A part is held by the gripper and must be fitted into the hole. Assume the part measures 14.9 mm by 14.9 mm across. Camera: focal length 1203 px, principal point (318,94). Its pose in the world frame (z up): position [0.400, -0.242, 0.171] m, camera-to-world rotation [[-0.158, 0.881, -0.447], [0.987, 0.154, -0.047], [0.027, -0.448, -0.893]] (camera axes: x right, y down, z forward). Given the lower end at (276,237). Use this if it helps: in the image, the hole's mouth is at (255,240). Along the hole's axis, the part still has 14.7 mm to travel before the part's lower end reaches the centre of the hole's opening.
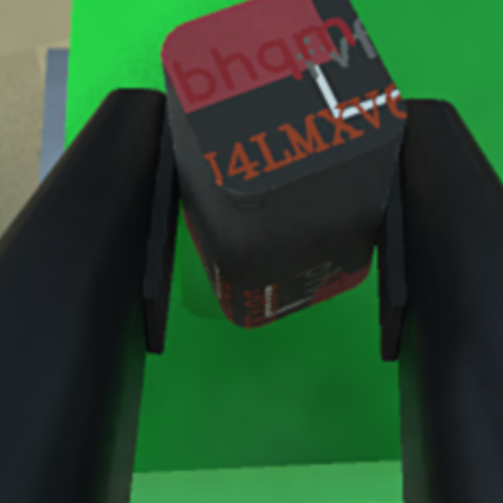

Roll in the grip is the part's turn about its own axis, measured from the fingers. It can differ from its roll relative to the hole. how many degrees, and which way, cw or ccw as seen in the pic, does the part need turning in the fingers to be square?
25° cw

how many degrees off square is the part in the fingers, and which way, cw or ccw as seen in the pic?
25° ccw
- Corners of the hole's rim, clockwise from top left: (176,169), (330,164), (339,314), (175,321)
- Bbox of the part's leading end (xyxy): [174, 144, 381, 338]

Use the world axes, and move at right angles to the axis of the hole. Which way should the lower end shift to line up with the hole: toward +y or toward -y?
-y
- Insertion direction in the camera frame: [-0.03, 0.45, 0.89]

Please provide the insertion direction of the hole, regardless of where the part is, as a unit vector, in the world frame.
[0.00, 0.00, -1.00]

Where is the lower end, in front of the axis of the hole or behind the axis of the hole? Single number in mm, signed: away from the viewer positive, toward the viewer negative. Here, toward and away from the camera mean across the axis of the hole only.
-5.1
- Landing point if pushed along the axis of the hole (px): (277,285)

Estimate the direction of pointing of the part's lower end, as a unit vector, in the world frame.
[0.03, -0.01, -1.00]
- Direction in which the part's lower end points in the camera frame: [-0.04, 0.47, 0.88]

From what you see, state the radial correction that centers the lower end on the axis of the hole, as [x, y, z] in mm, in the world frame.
[-4.5, -3.2, 0.0]

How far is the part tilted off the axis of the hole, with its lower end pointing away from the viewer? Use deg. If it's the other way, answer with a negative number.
-1
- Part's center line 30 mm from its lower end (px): (282,87)

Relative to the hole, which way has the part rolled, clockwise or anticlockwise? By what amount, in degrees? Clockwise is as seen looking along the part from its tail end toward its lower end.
Anticlockwise, 21°

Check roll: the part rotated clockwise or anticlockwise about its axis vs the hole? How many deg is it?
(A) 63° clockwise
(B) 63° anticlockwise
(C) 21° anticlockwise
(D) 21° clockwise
C
